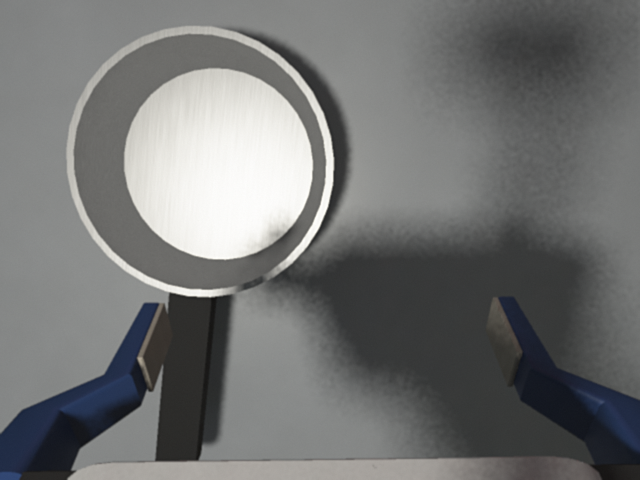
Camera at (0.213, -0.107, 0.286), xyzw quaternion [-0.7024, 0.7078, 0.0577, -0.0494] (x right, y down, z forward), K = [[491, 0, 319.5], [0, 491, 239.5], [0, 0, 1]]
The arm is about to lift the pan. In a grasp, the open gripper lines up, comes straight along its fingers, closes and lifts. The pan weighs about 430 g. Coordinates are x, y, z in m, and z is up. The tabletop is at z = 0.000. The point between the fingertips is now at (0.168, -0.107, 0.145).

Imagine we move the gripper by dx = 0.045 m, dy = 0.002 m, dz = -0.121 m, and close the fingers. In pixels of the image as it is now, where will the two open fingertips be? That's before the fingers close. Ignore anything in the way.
(231, 165) and (412, 161)

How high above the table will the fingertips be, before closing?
0.024 m

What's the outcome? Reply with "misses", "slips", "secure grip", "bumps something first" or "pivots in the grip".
pivots in the grip

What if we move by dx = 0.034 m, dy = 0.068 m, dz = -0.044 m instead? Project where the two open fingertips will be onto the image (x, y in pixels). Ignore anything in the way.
(22, 196) and (273, 191)

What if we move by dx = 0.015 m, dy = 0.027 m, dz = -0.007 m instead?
(86, 264) and (395, 259)

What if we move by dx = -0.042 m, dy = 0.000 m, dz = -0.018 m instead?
(192, 419) and (466, 416)

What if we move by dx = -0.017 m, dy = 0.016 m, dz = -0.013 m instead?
(135, 357) and (423, 353)

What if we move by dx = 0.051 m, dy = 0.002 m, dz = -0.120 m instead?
(231, 154) and (412, 150)

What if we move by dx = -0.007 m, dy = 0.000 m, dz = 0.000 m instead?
(170, 342) and (487, 337)

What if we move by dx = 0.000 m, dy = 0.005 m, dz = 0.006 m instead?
(144, 325) and (476, 320)

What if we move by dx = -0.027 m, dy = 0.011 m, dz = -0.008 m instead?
(147, 391) and (441, 387)
